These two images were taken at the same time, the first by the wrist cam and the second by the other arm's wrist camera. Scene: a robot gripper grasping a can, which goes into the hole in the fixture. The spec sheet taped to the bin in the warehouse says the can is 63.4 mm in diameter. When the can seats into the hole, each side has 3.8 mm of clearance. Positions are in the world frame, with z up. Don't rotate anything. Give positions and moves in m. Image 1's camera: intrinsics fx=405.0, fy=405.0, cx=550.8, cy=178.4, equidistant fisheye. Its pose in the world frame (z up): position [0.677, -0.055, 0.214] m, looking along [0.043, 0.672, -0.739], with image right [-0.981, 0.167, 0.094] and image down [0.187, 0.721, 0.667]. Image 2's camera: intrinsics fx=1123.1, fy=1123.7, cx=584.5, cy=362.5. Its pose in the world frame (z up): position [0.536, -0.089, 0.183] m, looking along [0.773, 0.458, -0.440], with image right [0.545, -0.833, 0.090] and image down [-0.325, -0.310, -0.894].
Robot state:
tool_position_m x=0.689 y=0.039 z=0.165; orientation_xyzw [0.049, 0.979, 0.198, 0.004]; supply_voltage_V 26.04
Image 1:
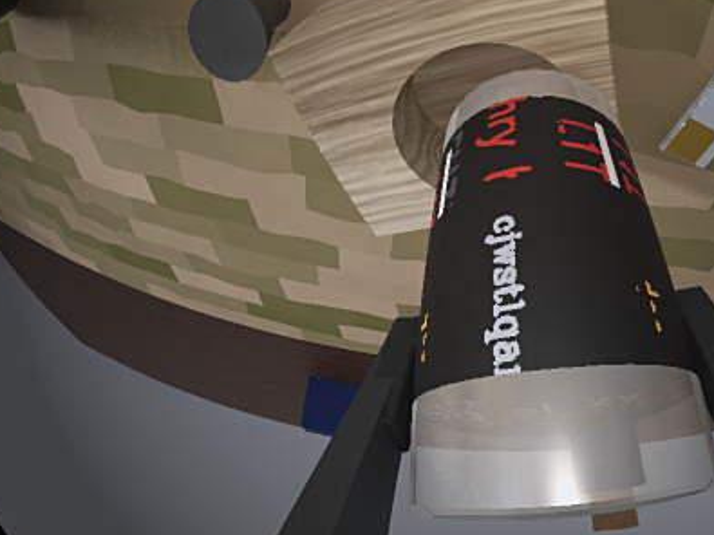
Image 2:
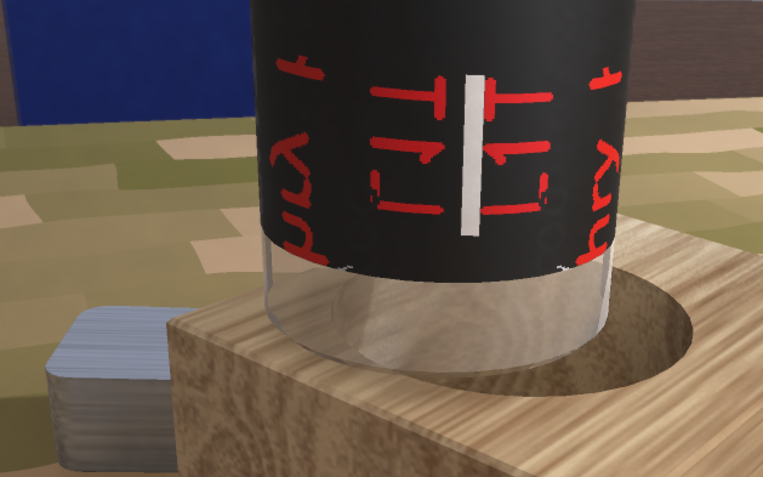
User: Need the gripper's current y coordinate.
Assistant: 0.039

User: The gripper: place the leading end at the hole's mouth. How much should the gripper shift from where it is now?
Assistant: x=0.015 y=-0.006 z=-0.003
